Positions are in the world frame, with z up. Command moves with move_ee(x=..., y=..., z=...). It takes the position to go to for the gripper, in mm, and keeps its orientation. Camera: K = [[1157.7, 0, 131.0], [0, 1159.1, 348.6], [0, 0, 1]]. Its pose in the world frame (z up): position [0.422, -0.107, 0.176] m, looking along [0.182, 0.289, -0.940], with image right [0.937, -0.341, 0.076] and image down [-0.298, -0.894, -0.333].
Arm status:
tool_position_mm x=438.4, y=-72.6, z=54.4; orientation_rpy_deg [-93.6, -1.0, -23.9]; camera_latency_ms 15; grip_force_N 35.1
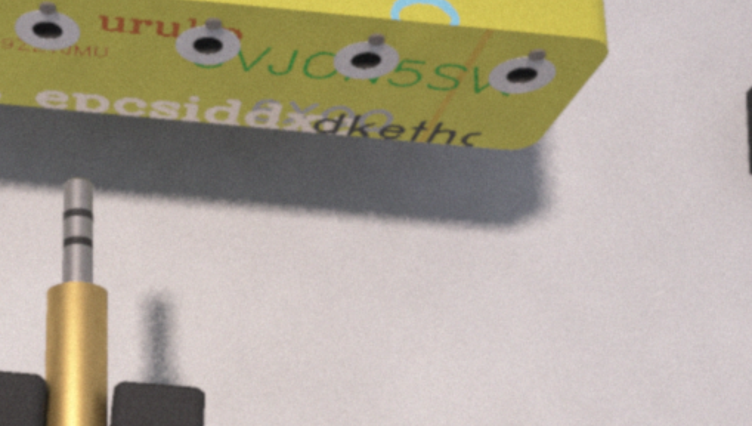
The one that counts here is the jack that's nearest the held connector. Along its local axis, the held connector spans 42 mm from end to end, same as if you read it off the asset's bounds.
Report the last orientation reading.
[-93.6, -1.0, -23.9]
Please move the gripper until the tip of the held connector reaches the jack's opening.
move_ee(x=441.4, y=-52.4, z=55.2)
